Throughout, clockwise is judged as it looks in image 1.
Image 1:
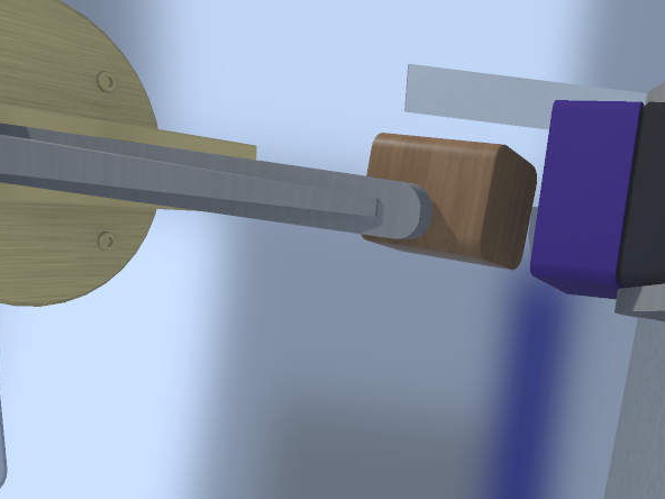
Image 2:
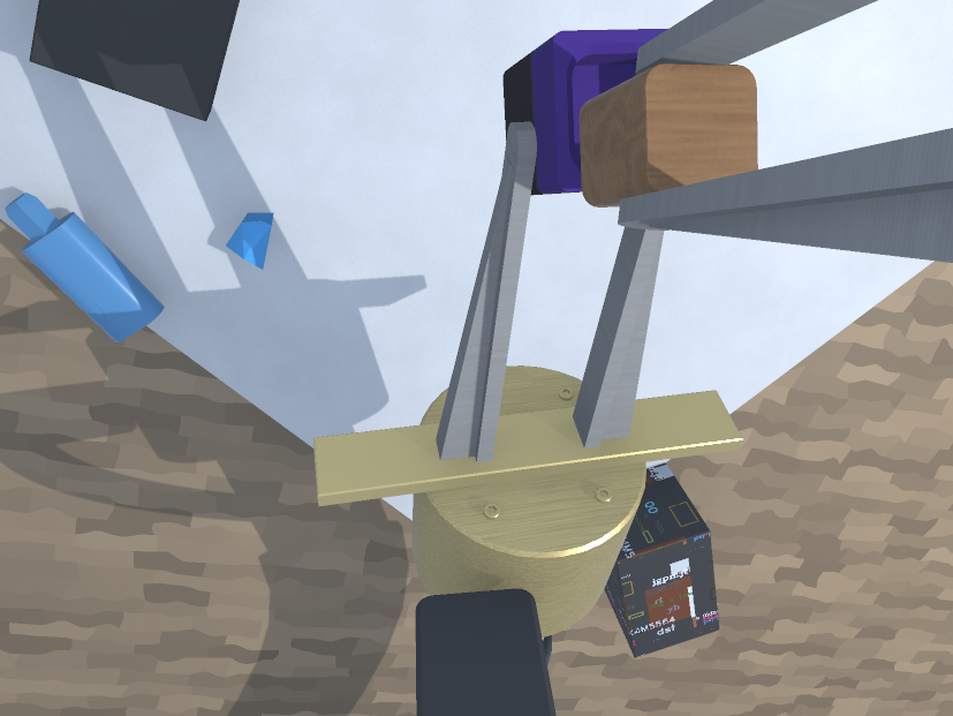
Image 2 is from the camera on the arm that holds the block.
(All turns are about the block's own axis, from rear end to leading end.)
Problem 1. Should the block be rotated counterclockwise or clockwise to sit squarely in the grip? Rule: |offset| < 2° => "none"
Counterclockwise
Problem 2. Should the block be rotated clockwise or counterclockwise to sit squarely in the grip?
Counterclockwise
